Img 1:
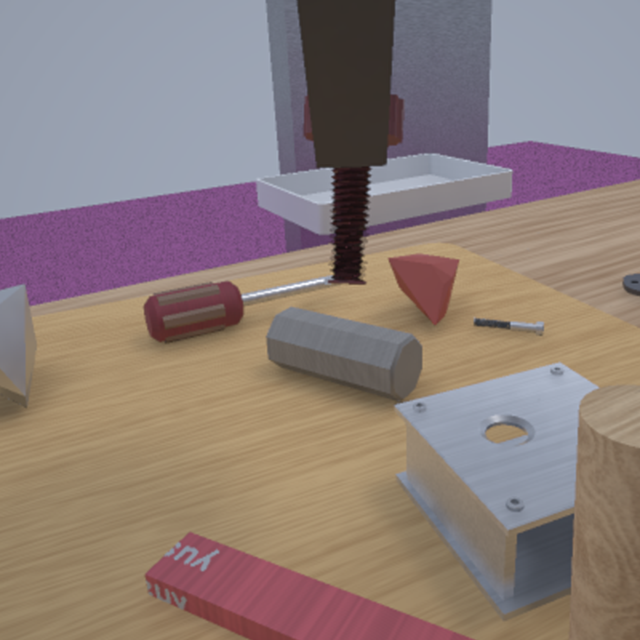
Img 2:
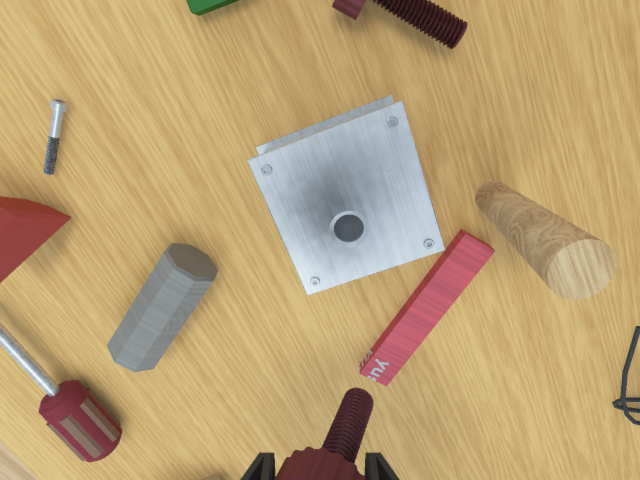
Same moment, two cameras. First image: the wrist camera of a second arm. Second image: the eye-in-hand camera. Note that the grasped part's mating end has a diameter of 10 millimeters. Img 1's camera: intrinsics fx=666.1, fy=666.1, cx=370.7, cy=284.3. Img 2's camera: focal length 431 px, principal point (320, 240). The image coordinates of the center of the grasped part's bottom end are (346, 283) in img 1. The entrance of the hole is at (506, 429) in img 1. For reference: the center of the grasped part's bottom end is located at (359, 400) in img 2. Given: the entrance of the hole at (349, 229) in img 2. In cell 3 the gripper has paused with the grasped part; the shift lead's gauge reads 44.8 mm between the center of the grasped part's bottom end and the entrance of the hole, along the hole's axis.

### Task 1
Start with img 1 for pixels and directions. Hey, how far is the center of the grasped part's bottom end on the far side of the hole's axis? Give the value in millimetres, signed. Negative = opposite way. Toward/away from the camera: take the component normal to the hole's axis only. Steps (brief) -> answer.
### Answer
Img 1: tip at (346, 283), hole at (506, 429)
Img 2: tip at (359, 400), hole at (349, 229)
Let g be the gap along the axis, d the offset away from img 1's camera, and s the offset to the right in img 1
s ≈ -40.6 mm
In img 1 it looks 31.2 mm out along the axis: 0.84 g + 0.53 d + 0.07 s = 31.2
In img 2 it looks -5.8 mm across the axis (right is positive): -0.95 d + 0.31 s = -5.8
Solving: g = 45.0 mm, d = -7.1 mm
So: -7.1
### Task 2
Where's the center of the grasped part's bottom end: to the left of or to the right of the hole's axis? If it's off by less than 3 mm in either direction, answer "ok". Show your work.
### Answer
Tip at (346, 283), hole at (506, 429)
Gap along the axis ≈ 44.8 mm
Pushed straight in, it lands at (354, 441)
Its miss has a component of 152.1 px left
Scale that way ≈ 3.75 px/mm
Offset = 152.1 / 3.75 = 40.6 mm
So: left
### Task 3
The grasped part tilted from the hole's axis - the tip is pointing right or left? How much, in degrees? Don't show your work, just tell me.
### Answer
left, 3°
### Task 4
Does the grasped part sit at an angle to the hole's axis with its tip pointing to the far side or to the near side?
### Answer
near side
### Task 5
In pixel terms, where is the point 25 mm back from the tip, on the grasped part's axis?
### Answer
(351, 180)
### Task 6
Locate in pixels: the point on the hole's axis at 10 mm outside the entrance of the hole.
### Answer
(508, 397)
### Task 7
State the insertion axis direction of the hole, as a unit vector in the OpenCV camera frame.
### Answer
[0.03, 0.94, 0.35]
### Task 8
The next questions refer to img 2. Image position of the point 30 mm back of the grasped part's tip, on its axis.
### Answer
(331, 472)
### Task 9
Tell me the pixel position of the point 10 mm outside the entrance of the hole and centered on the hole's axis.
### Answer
(350, 240)
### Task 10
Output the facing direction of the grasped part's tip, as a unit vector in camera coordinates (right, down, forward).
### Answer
[0.32, -0.29, 0.90]
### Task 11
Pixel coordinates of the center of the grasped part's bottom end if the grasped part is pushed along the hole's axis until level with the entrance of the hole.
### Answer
(350, 321)
